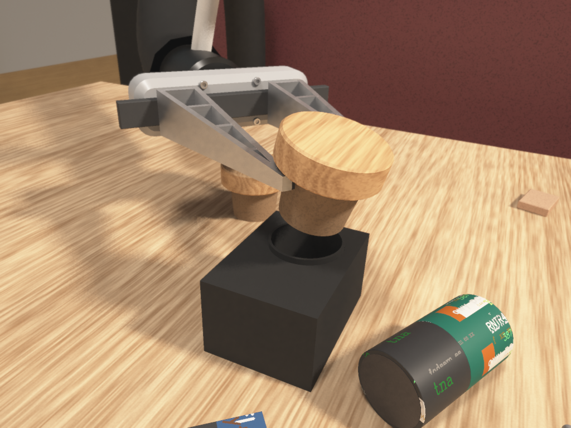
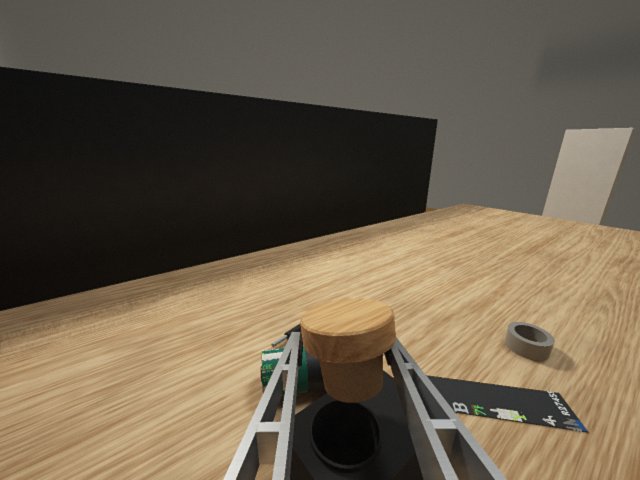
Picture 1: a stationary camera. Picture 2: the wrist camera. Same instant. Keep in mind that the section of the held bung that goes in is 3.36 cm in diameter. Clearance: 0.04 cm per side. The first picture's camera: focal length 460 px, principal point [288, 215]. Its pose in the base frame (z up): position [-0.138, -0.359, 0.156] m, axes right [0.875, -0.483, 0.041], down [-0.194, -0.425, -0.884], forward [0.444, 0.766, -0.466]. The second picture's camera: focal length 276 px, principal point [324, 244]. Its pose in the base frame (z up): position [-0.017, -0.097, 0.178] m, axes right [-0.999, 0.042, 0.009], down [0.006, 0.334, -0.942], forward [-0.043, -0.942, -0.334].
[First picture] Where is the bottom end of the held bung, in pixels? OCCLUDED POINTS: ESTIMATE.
[311, 213]

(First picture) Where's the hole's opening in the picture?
[306, 239]

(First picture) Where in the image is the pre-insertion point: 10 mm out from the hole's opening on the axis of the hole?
[307, 220]

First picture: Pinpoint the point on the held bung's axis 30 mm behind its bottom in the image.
[332, 155]

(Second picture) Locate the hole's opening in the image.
[345, 428]

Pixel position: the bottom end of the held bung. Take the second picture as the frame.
[353, 382]

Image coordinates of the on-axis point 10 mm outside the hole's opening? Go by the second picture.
[346, 414]

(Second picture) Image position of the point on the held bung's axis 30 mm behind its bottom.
[347, 328]

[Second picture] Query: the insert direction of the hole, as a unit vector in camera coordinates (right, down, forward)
[-0.01, 0.94, 0.33]

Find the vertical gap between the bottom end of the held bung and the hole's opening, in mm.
20 mm

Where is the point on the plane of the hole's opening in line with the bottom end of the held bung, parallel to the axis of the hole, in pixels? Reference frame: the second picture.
[352, 410]

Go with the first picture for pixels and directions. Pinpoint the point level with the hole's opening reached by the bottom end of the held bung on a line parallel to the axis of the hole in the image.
[309, 251]

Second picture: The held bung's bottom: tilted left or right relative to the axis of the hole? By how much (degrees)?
Right, 8°

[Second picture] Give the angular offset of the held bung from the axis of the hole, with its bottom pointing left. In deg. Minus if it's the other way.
-8

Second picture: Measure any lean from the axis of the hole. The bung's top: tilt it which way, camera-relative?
Toward the camera.

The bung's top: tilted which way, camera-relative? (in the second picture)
Away from the camera.

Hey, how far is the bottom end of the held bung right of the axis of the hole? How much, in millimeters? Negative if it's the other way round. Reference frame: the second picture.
3

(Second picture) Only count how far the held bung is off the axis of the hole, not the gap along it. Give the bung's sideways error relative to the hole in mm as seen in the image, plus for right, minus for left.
+3 mm

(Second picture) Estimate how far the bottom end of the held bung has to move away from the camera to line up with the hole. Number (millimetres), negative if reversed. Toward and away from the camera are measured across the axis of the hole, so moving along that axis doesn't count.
-11

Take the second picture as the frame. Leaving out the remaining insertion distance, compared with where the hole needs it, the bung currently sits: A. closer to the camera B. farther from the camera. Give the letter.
B

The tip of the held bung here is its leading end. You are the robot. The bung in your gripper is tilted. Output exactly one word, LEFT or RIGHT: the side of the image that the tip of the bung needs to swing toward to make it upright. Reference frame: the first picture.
RIGHT
